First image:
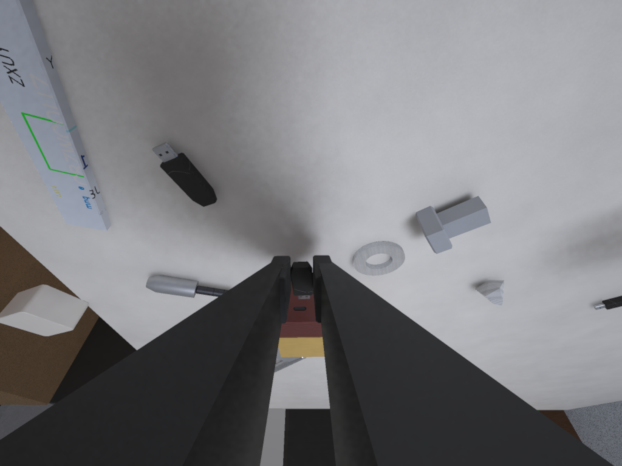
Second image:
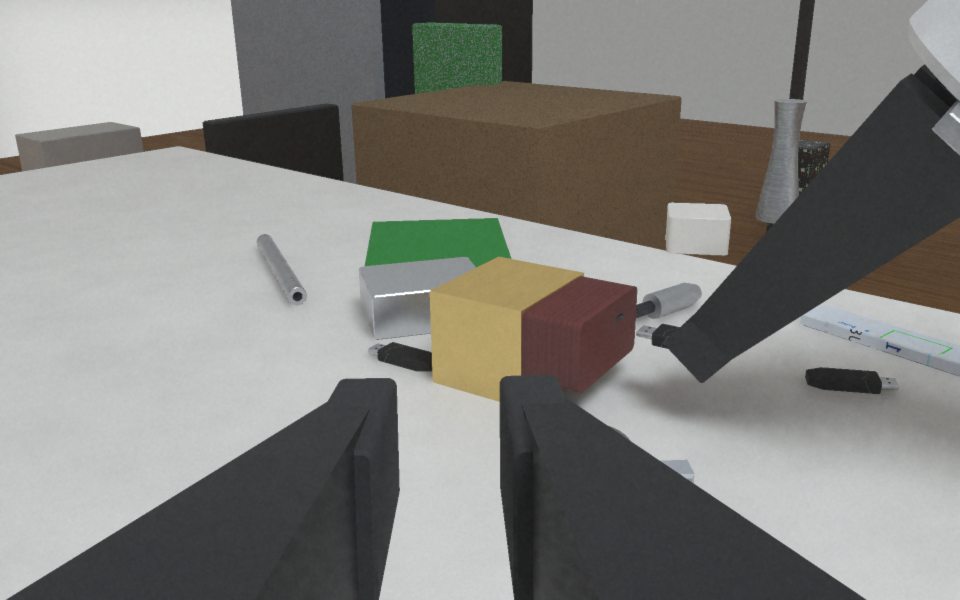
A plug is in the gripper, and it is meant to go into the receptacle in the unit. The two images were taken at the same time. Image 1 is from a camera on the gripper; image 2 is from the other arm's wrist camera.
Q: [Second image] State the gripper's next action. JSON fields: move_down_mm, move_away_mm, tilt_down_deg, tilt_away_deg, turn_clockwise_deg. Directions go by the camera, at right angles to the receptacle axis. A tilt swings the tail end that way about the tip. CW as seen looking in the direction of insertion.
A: {"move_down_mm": -3.5, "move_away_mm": 1.5, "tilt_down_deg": 0, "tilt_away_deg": -2, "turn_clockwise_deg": 1}
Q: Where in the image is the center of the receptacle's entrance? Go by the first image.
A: (299, 308)
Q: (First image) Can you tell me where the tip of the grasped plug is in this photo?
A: (304, 297)
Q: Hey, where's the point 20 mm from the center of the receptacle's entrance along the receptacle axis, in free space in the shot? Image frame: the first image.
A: (298, 293)
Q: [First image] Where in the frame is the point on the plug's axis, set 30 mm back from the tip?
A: (301, 270)
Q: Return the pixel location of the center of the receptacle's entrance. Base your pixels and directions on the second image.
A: (619, 317)
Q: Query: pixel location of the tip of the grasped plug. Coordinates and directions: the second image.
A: (639, 330)
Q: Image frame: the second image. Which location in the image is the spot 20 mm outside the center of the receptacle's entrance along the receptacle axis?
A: (666, 327)
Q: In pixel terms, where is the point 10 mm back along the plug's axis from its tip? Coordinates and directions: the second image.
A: (664, 335)
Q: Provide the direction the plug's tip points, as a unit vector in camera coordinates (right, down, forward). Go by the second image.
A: [-0.85, -0.18, 0.49]
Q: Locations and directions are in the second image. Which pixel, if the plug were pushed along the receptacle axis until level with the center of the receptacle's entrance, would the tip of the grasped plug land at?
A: (616, 325)
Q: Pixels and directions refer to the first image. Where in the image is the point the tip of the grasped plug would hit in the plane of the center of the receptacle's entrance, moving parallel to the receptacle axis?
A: (304, 304)
